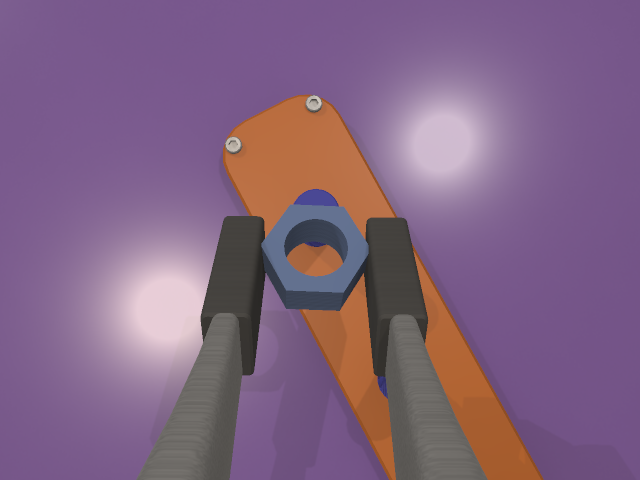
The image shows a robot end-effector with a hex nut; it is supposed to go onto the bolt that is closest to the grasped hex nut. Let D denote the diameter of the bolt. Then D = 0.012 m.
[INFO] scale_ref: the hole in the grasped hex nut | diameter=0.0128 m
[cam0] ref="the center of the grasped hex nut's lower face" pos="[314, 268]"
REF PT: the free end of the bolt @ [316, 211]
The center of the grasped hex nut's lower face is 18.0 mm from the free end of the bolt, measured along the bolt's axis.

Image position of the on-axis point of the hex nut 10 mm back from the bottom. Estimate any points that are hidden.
[316, 247]
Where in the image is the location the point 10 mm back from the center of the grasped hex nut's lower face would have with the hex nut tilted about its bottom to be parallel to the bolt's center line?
[314, 264]
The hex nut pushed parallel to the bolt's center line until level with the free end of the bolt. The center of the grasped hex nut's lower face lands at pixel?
[314, 274]
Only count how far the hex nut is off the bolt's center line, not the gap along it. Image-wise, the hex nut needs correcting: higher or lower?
Higher
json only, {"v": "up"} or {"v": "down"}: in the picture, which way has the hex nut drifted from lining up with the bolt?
{"v": "down"}
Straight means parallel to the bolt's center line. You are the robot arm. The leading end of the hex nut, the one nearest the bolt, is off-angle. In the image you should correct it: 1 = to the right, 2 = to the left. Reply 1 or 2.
1
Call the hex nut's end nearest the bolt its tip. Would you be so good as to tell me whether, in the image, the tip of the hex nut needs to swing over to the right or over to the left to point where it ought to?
It needs to swing 2° over to the right.
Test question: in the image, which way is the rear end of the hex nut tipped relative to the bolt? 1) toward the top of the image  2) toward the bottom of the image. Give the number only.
1
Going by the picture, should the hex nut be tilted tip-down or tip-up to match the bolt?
tip-up
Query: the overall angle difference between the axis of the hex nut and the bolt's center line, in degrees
20
